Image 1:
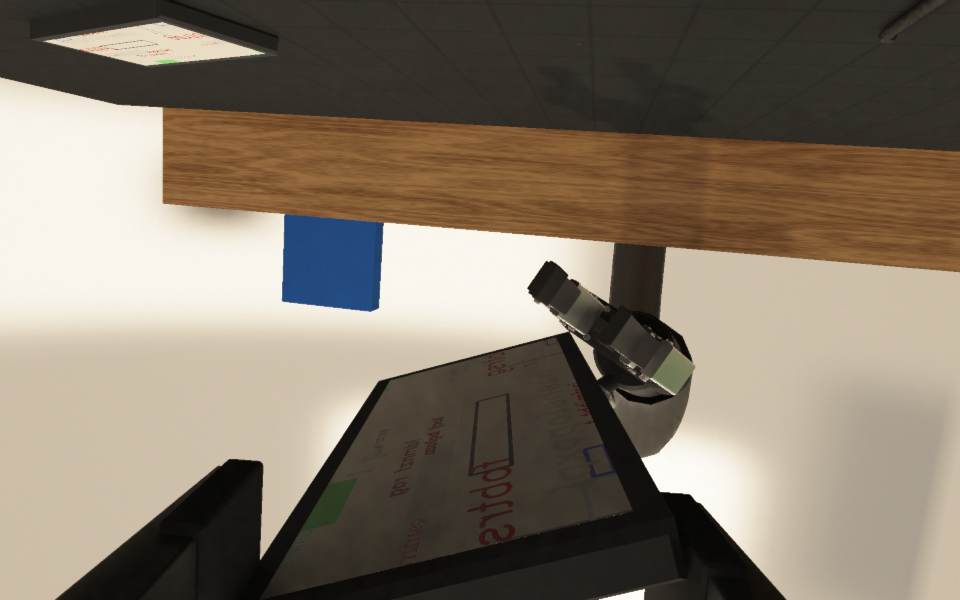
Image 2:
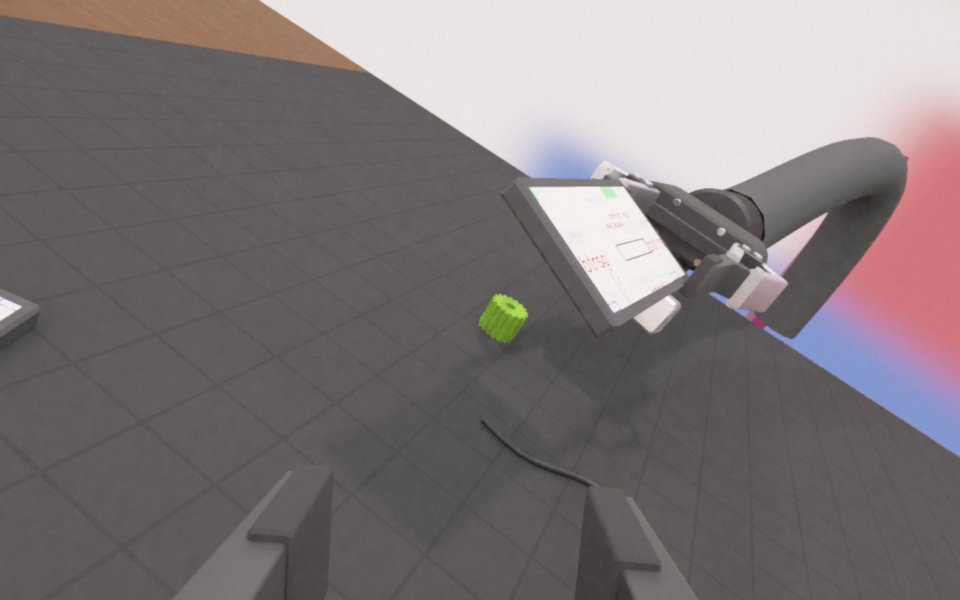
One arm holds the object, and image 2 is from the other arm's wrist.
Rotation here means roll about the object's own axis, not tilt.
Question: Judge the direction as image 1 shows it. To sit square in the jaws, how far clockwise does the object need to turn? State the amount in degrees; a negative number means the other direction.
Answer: 20
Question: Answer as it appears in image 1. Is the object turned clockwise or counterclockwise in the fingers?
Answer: counterclockwise
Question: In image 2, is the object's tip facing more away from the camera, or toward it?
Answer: toward
